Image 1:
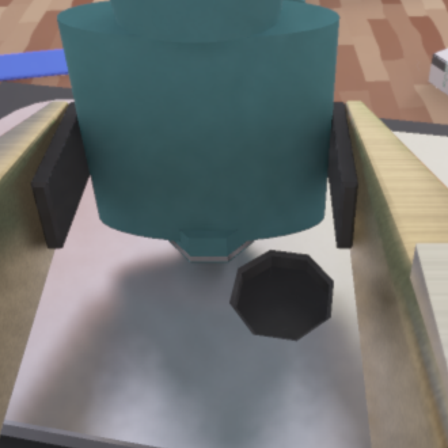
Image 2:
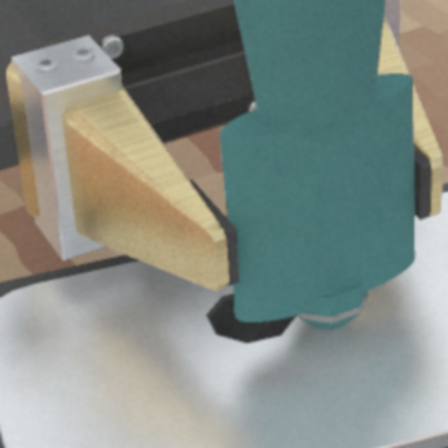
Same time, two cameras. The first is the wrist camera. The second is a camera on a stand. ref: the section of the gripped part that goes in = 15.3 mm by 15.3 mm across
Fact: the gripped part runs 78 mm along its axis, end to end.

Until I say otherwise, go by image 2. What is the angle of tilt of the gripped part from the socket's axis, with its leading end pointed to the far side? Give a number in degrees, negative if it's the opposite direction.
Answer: -1
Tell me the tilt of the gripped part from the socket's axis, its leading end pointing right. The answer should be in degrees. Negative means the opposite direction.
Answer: 1
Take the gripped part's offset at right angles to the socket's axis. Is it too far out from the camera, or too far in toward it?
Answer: Too far in toward the camera, 3.0 mm.
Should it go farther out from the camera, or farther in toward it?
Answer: Farther out from the camera, 3.0 mm.
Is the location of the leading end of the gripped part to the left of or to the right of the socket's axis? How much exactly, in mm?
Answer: 15.7 mm right
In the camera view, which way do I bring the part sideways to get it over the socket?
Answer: To the left
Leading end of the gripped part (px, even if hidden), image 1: (214, 245)
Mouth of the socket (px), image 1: (282, 291)
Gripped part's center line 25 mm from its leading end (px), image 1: (207, 145)
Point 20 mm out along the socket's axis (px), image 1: (283, 209)
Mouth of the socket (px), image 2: (251, 315)
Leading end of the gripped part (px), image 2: (328, 320)
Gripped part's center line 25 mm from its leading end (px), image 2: (323, 216)
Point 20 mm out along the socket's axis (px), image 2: (246, 234)
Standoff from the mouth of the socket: 0.2 mm
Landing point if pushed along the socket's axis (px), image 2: (328, 321)
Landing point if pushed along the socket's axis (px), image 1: (214, 246)
